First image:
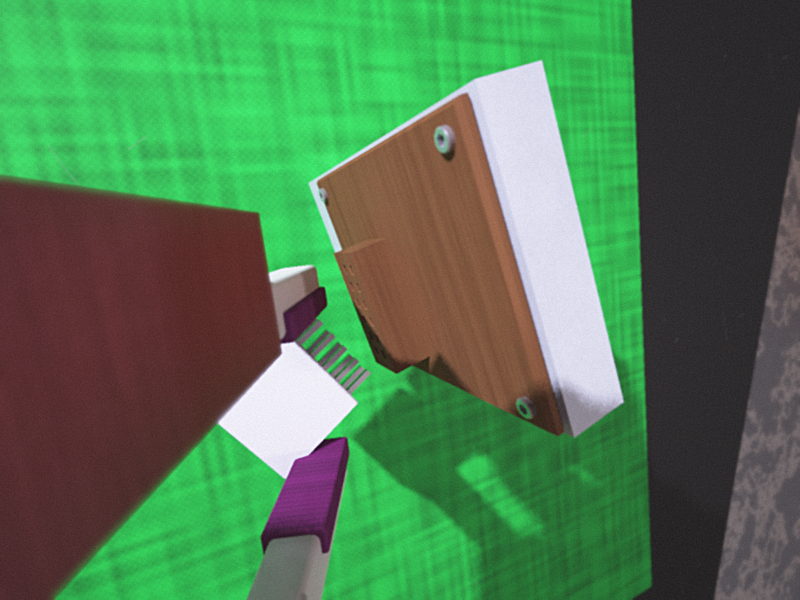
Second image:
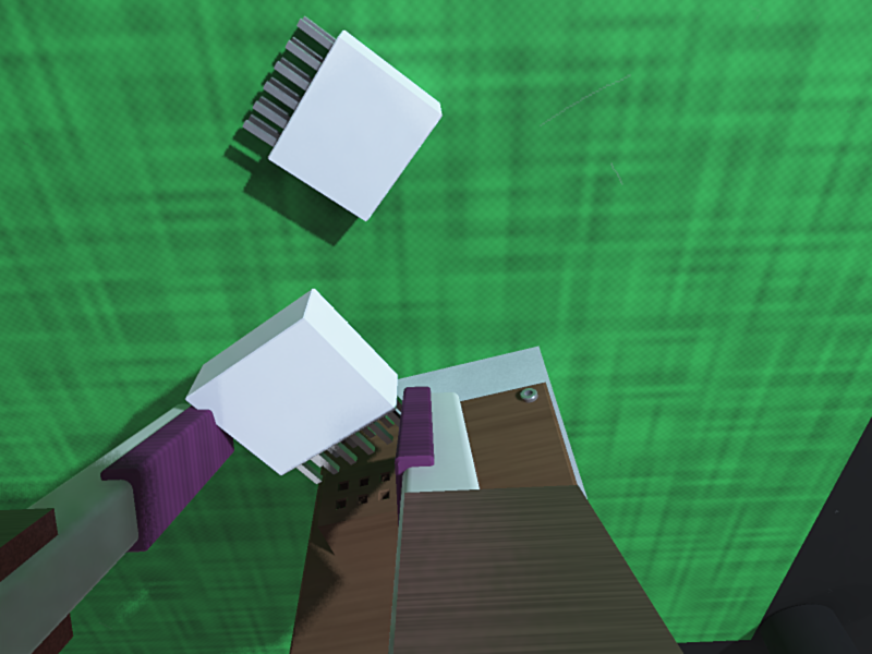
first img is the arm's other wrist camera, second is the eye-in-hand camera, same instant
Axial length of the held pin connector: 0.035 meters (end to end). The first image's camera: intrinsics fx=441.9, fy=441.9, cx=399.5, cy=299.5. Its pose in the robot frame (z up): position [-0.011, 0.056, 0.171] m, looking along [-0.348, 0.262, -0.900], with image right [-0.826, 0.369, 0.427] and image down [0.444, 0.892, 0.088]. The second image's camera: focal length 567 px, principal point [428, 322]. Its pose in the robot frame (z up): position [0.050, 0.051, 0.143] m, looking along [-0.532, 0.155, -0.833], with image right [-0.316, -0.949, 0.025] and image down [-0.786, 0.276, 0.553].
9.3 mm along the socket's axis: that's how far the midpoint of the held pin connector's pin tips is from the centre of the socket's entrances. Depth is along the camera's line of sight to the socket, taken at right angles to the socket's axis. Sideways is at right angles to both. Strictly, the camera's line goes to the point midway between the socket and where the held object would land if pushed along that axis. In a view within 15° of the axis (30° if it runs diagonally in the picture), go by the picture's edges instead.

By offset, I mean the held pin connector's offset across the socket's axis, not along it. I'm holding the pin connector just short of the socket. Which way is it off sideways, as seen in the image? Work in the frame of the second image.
Left.
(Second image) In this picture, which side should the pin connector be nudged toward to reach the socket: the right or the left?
It should be nudged toward the right.
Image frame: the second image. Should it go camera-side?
Yes.
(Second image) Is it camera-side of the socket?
No.
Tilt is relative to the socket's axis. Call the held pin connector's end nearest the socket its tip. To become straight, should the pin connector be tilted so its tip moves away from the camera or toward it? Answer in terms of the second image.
It should be tilted so its tip moves away from the camera.
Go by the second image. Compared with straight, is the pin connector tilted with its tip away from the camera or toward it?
It's tilted with its tip toward the camera.
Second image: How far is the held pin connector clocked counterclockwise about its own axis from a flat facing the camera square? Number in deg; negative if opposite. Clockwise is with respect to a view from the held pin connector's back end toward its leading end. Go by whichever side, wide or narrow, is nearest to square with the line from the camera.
-35
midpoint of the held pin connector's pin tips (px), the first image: [336, 339]
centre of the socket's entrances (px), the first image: [364, 312]
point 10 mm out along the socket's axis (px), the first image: [332, 327]
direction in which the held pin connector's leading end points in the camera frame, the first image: [0.68, -0.69, 0.24]
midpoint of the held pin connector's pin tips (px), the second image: [363, 447]
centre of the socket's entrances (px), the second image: [395, 483]
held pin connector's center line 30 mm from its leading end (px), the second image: [268, 360]
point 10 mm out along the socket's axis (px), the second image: [381, 453]
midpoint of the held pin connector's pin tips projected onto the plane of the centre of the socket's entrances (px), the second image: [377, 474]
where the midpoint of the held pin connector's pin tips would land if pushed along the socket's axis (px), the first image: [365, 325]
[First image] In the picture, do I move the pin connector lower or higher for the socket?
Move it higher in the picture.
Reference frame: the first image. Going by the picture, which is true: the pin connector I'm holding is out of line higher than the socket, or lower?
lower
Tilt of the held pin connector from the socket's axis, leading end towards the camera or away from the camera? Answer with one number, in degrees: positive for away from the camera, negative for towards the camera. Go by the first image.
-7
